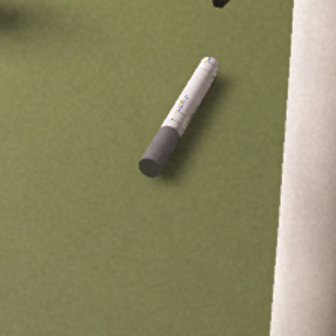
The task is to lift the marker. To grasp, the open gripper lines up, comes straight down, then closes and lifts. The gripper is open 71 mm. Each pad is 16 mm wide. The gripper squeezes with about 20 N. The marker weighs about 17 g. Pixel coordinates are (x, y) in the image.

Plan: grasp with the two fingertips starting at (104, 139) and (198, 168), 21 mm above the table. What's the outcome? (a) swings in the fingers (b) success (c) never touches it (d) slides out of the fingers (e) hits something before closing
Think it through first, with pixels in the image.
Way in: clear.
Between the pads: nothing. They close 5 mm short of it.
Answer: c
